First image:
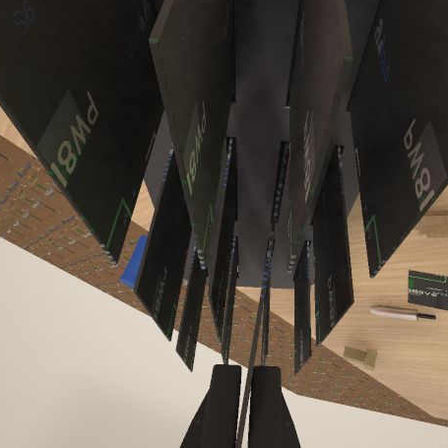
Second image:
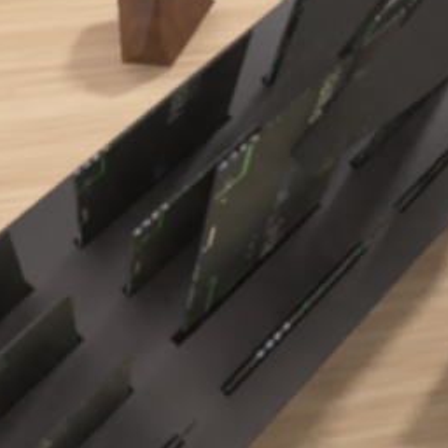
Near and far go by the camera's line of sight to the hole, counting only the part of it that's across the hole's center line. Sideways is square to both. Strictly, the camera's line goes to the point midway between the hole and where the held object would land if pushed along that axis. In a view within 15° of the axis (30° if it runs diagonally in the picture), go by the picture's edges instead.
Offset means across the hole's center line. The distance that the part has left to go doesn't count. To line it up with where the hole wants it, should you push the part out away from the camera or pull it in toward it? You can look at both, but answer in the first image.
Push out
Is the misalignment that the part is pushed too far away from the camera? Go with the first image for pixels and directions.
No
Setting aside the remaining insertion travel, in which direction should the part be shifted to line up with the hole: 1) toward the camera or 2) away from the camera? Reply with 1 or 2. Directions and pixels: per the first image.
2
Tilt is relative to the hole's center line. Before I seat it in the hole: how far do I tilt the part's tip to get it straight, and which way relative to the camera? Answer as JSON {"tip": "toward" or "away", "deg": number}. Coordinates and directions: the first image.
{"tip": "toward", "deg": 6}
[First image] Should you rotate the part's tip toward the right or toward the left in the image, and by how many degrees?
Toward the left, 6°
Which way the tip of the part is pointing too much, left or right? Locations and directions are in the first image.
It points too much to the right.
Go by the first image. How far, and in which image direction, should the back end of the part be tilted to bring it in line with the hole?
6° to the right
